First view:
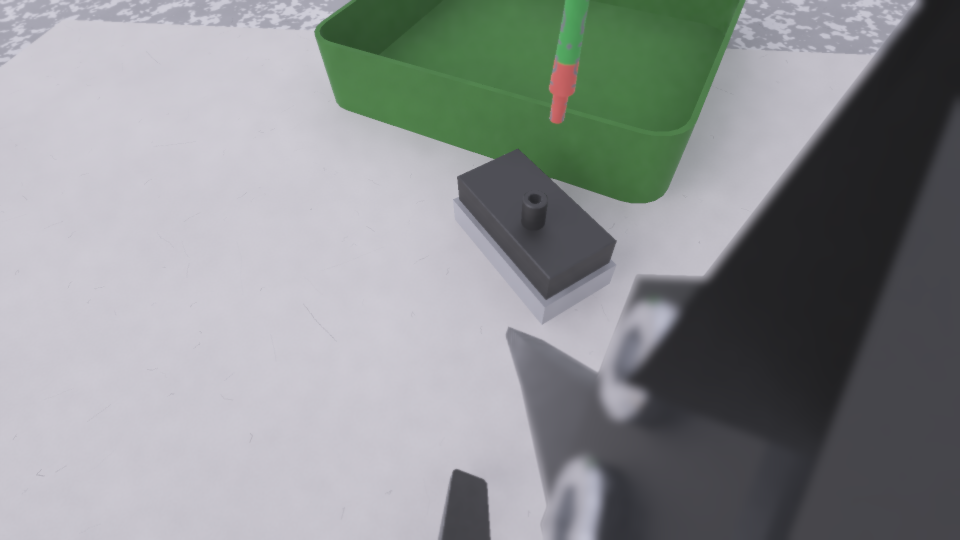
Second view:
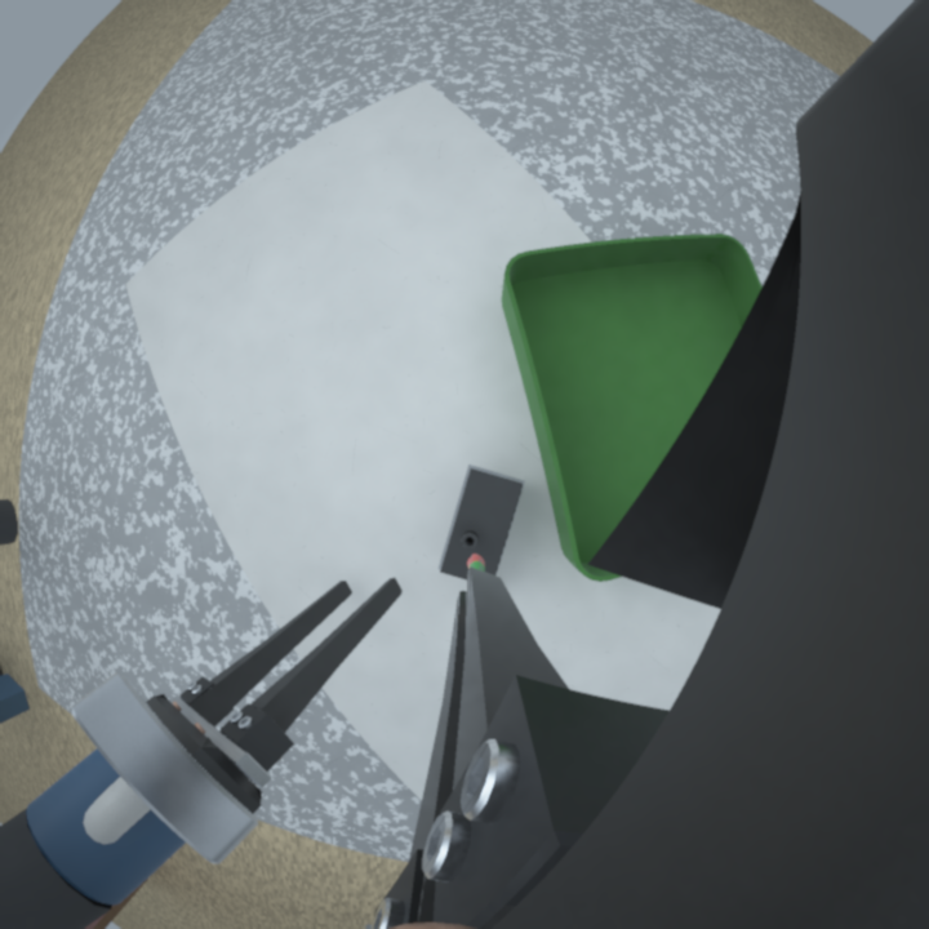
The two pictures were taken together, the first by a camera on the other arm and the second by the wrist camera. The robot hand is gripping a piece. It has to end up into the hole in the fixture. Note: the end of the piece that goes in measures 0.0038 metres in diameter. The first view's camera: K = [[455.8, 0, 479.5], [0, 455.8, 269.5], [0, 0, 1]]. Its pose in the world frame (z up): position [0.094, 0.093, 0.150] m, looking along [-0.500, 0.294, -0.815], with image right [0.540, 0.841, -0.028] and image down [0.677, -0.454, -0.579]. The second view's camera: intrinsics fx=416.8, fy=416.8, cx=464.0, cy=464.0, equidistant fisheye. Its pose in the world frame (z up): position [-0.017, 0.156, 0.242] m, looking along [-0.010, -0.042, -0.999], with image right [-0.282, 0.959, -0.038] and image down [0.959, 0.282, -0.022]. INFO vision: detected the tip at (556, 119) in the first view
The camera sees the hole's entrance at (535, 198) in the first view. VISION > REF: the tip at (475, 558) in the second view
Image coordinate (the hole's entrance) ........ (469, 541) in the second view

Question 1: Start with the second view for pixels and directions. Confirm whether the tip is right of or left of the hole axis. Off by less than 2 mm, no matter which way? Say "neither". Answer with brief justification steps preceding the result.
Tip at (475, 558), hole at (469, 541)
Gap along the axis ≈ 29.0 mm
Pushed straight in, it lands at (476, 546)
Its miss has a component of 6.5 px right
Scale that way ≈ 2.1 px/mm
Offset = 6.5 / 2.1 = 3.1 mm
Answer: right
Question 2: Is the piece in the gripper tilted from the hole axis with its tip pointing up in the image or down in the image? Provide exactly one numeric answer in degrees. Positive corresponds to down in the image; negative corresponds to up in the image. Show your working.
Tip at (475, 558)
10 mm back along its center line: (476, 564)
If it were straight, that would be at (475, 563)
The difference has a component of 0.5 px down in the image
At about 2.51 px/mm, that's 0.5 / 2.51 = 0.2 mm
Its rear end leans asin(0.2 / 10) = 1° that way, so its tip points up in the image
Answer: -1
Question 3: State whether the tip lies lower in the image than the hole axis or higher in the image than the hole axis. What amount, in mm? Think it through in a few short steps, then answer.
Tip at (475, 558), hole at (469, 541)
Gap along the axis ≈ 29.0 mm
Pushed straight in, it lands at (476, 546)
Its miss has a component of 4.5 px down in the image
Scale that way ≈ 2.05 px/mm
Offset = 4.5 / 2.05 = 2.2 mm
Answer: 2.2 mm lower
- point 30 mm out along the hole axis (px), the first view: (543, 118)
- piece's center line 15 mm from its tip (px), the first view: (565, 65)
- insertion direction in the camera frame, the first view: [0.03, 0.58, 0.81]
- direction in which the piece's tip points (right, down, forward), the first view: [-0.01, 0.59, 0.81]
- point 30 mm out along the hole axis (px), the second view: (467, 553)
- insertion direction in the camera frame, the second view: [0.04, 0.02, 1.00]
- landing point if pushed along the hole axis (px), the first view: (546, 196)
